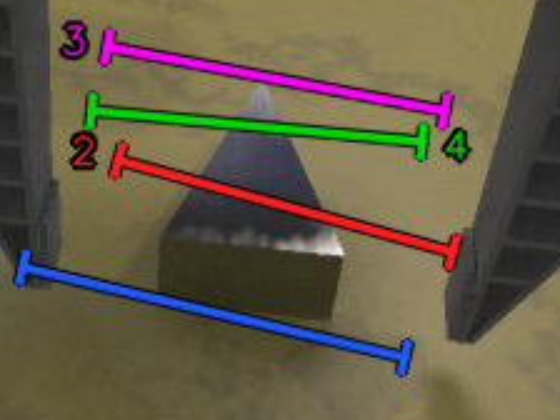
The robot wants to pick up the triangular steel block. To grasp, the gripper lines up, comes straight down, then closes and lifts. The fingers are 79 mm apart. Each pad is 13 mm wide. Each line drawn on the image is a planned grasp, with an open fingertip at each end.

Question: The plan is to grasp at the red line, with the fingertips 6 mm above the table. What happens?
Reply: It's held firmly, and lifts cleanly.
